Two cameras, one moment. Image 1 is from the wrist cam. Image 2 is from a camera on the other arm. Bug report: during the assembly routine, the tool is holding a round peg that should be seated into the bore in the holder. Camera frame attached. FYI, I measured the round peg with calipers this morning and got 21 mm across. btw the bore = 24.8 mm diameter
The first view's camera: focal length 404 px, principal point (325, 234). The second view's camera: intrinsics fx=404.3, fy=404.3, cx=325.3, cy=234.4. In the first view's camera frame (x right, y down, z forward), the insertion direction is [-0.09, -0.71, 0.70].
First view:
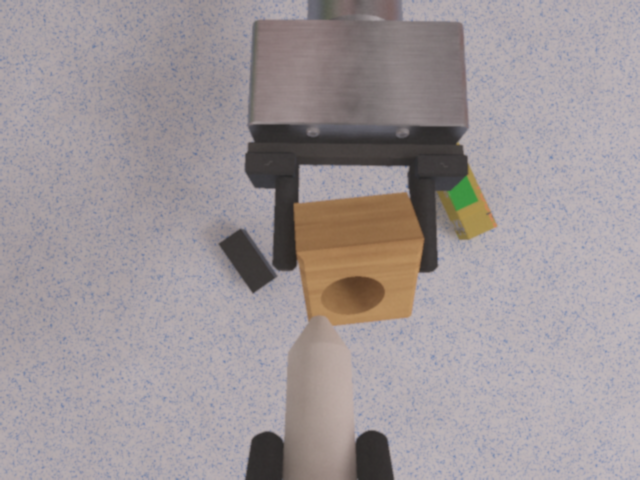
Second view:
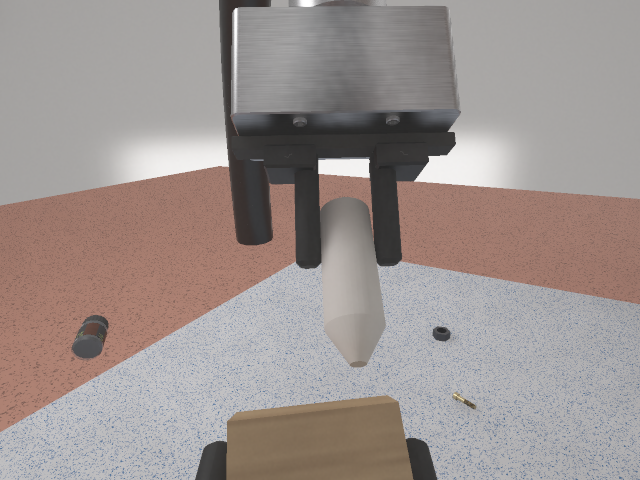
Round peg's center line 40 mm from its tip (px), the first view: (319, 446)
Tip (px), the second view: (358, 364)
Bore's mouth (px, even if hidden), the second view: (319, 412)
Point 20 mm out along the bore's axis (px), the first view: (360, 343)
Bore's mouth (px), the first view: (353, 296)
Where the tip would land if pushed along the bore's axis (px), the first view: (316, 291)
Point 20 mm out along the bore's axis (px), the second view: (312, 348)
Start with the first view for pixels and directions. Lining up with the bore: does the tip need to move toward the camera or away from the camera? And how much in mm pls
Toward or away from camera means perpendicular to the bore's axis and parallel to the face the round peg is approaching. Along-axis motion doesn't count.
Away, 6.4 mm
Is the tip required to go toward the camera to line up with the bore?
No
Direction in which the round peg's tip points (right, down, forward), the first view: [-0.01, -0.81, 0.58]
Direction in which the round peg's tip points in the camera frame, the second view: [0.04, 0.78, -0.62]
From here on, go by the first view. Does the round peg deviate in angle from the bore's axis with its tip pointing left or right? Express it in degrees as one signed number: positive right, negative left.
5
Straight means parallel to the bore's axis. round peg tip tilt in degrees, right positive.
5
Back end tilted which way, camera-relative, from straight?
Away from the camera.
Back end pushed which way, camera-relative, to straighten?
Toward the camera.
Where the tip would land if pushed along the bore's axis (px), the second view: (364, 405)
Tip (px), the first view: (319, 318)
